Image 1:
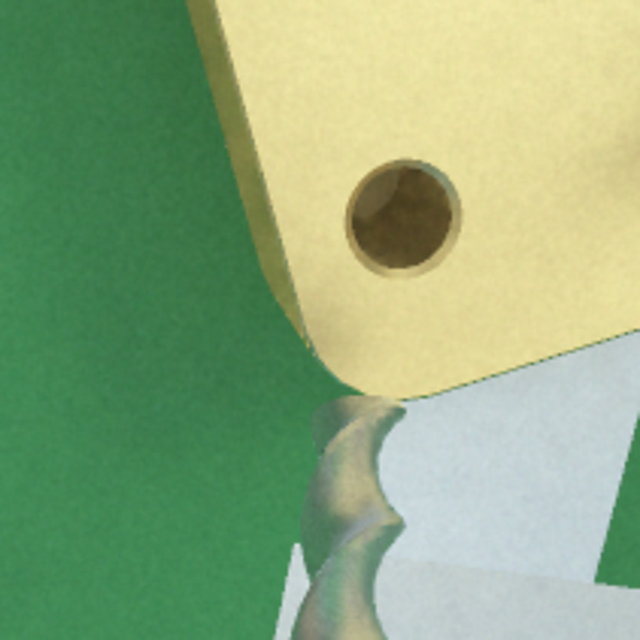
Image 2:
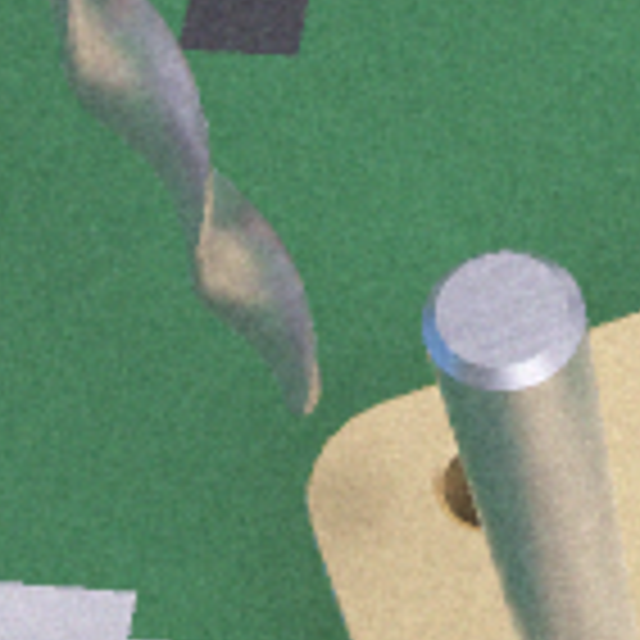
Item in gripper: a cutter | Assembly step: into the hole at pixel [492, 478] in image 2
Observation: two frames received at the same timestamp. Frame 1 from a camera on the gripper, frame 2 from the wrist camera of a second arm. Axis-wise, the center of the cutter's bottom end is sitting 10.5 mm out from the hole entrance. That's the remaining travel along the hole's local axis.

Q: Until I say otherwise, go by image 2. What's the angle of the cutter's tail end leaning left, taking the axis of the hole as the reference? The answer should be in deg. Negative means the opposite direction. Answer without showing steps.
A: 6
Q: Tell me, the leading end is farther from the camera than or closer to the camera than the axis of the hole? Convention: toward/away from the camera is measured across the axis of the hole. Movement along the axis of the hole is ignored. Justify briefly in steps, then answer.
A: Image 2: leading end at (300, 379), hole at (492, 478)
Image 1: leading end at (358, 414), hole at (403, 220)
Let g be the gap along the axis, d the offset away from image 2's camera, and s the offset to the right in image 2
s ≈ -13.1 mm
In image 2 it looks 12.5 mm out along the axis: 0.48 g + 0.87 d + 0.06 s = 12.5
In image 1 it looks 8.7 mm out along the axis: 0.28 g - 0.51 d - 0.81 s = 8.7
Solving: g = 10.5 mm, d = 9.5 mm
Answer: Farther
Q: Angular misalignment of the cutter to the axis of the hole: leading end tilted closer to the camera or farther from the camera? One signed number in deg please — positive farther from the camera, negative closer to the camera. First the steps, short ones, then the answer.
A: Leading end at (300, 379)
30 mm back along its center line: (150, 113)
If it were straight, that would be at (209, 166)
The difference has a component of 77.3 px farther from the camera
At about 11.11 px/mm, that's 77.3 / 11.11 = 7.0 mm
Its tail end leans asin(7.0 / 30) = 13° that way, so its leading end points closer to the camera
Answer: -13
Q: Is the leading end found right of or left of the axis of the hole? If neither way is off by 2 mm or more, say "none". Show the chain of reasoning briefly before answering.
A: Leading end at (300, 379), hole at (492, 478)
Gap along the axis ≈ 10.5 mm
Pushed straight in, it lands at (325, 438)
Its miss has a component of 143.9 px left
Scale that way ≈ 10.98 px/mm
Offset = 143.9 / 10.98 = 13.1 mm
Answer: Left
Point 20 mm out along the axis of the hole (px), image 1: (453, 267)
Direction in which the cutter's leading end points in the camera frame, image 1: [0.07, -0.56, 0.83]
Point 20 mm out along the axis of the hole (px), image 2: (459, 362)
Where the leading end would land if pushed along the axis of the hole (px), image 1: (337, 383)
